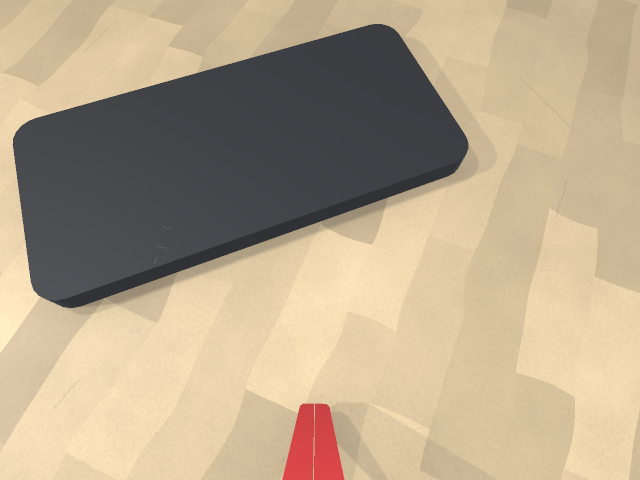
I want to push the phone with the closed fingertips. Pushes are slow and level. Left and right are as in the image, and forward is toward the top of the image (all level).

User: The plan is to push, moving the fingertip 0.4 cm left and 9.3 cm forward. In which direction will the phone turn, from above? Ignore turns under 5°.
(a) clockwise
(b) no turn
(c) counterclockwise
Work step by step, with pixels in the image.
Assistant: The push goes from (314, 410) to (305, 129).
In the image, it goes mostly up.
The center of mass is at (244, 147).
The push's line passes right of the center of mass.
Pushing up, right of the center of mass, turns it counterclockwise.
Answer: c
